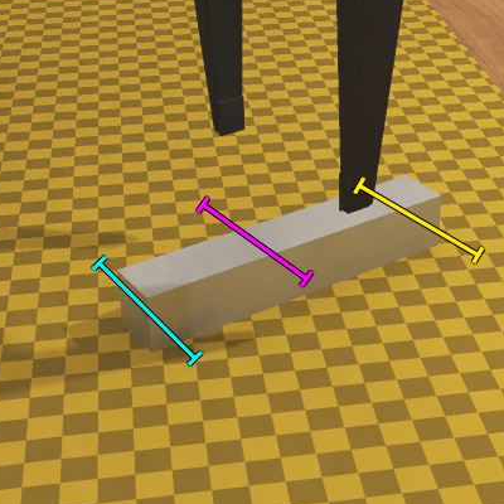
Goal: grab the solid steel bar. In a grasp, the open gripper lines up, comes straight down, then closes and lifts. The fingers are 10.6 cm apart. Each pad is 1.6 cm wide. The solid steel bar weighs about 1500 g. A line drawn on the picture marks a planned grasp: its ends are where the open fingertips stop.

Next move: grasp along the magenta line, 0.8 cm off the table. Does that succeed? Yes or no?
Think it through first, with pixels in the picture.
Open fingertips: (202, 204) and (306, 278)
Way in: a finger hits the solid steel bar at (294, 244).
Answer: No
